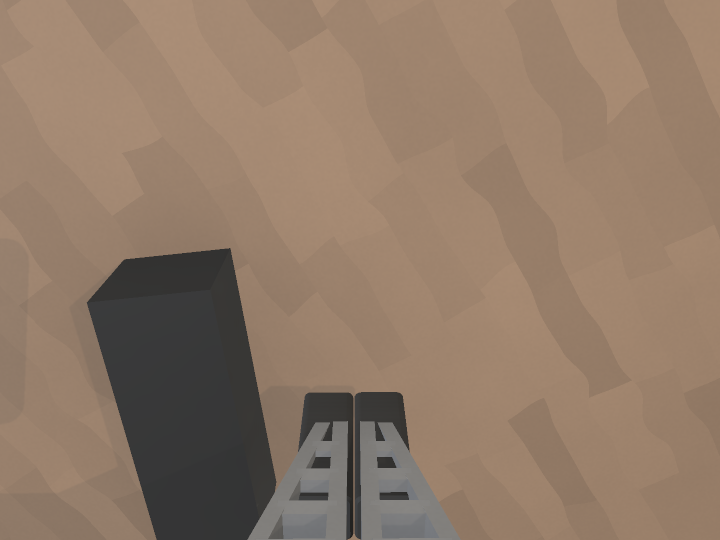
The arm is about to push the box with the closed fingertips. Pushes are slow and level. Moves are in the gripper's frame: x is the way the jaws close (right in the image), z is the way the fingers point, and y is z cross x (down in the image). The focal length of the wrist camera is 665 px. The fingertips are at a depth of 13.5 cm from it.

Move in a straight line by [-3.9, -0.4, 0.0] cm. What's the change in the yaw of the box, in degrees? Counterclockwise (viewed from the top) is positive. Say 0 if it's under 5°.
22
